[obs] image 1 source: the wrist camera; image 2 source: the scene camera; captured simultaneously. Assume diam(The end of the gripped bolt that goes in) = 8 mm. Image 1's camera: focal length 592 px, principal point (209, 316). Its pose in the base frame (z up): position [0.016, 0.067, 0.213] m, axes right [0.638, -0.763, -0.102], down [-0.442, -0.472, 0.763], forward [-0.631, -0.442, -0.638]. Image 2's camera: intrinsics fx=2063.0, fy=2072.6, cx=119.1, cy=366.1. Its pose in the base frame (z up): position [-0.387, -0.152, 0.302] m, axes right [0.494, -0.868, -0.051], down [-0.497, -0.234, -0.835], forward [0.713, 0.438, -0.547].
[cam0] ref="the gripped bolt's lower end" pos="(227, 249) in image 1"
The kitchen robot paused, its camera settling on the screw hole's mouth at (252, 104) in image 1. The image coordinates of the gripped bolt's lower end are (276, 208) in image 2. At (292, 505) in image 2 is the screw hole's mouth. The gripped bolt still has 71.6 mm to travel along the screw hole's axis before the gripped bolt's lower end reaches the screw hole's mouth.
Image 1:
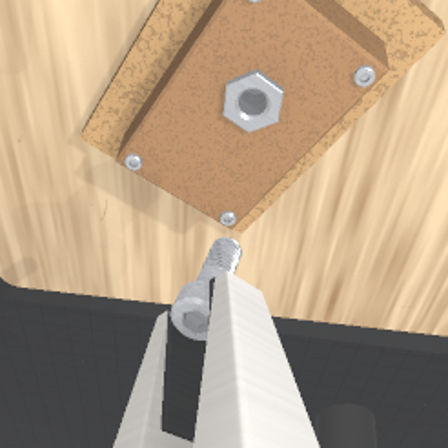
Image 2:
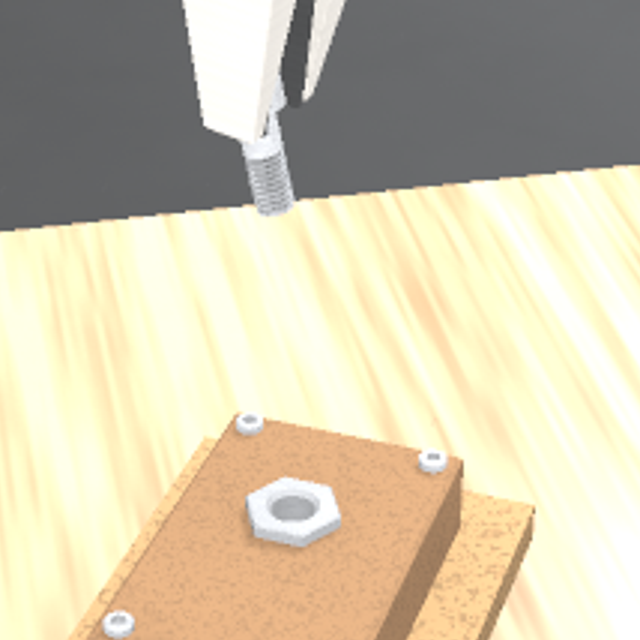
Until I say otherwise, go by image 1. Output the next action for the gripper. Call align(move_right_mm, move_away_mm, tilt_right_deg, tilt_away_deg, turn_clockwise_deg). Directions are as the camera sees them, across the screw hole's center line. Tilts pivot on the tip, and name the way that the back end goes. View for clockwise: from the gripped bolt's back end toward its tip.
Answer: align(2.6, 1.7, 10, 8, 0)
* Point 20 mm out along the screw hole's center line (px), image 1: (249, 139)
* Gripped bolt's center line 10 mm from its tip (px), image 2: (266, 162)
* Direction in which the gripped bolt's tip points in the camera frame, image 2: [0.23, 0.87, 0.44]
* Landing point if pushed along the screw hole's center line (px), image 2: (279, 501)
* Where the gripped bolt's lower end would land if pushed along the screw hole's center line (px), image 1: (245, 99)

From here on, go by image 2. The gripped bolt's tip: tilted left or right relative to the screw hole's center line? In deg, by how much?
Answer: 11 degrees right

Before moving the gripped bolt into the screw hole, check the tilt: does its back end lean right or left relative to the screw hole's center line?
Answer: Left
